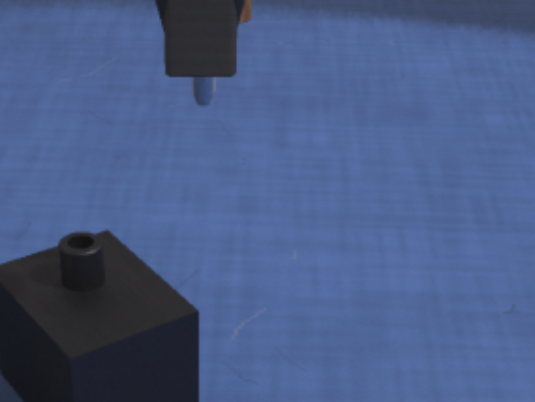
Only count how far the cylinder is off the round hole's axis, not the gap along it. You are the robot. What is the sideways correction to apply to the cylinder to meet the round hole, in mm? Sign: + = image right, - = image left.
-28 mm
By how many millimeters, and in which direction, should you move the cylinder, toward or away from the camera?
4 mm away from the camera
